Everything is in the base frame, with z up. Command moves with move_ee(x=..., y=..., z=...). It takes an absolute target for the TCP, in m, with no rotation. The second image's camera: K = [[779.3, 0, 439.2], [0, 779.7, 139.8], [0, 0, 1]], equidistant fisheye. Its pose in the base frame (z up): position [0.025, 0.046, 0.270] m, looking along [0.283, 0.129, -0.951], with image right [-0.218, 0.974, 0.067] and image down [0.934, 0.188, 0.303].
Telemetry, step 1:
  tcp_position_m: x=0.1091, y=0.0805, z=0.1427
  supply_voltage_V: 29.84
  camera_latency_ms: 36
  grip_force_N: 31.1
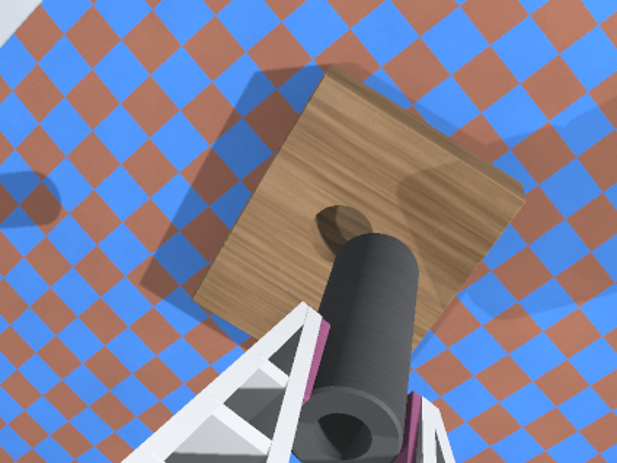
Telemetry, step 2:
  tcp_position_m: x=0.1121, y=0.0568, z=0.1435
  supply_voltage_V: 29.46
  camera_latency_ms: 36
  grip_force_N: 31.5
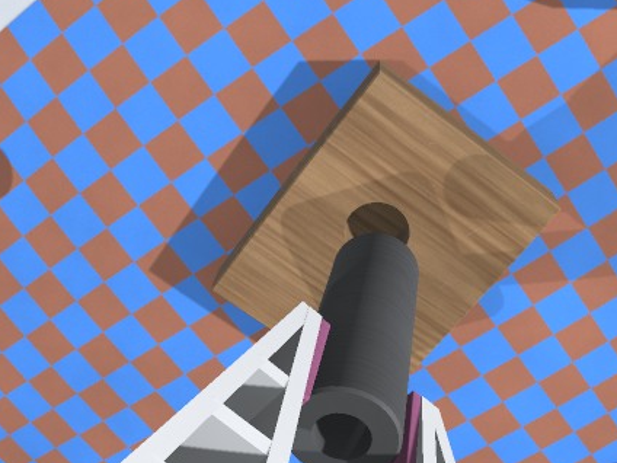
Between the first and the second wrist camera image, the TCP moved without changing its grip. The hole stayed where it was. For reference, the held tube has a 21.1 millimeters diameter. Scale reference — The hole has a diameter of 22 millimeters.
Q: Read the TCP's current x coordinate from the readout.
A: 0.1121

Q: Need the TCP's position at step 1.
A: x=0.1091, y=0.0805, z=0.1427

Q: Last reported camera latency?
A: 36 ms

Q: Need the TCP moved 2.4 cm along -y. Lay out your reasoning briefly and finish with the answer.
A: Now at x=0.1121, y=0.0568, z=0.1435
Move by x=0.0000, y=-0.0240, z=0.0000
x: 0.1121 + 0.0000 = 0.1121
y: 0.0568 - 0.0240 = 0.0328
z: 0.1435 + 0.0000 = 0.1435
Answer: move_ee(x=0.1121, y=0.0328, z=0.1435)
